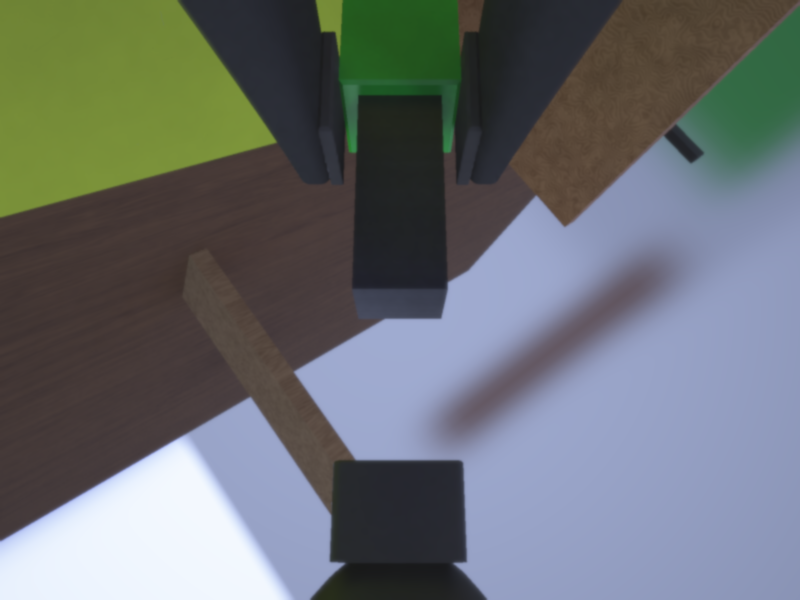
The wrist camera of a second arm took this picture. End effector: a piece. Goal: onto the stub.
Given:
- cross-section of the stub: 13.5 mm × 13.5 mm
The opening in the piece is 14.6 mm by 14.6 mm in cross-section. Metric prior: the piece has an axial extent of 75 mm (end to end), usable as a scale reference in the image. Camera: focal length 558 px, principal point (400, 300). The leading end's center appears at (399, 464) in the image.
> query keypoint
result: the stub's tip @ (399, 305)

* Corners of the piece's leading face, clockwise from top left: (332, 460), (464, 459), (453, 467), (345, 467)
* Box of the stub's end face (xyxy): [351, 289, 448, 318]
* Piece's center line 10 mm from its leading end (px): (399, 533)
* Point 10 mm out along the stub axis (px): (399, 369)
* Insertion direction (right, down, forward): [0.00, -0.94, 0.34]
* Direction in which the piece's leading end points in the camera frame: [0.00, -0.94, 0.34]
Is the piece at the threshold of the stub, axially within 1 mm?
No
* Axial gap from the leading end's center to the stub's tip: 22.6 mm
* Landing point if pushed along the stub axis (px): (399, 325)
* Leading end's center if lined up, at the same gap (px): (399, 459)
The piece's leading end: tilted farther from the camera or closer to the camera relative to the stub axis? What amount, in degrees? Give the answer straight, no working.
0°
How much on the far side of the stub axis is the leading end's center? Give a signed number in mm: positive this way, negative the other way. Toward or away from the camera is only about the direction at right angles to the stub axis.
10.3
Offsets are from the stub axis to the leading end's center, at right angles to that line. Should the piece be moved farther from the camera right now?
No
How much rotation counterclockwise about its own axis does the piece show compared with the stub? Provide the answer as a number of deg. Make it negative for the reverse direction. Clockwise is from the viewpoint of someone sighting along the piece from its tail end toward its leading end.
1
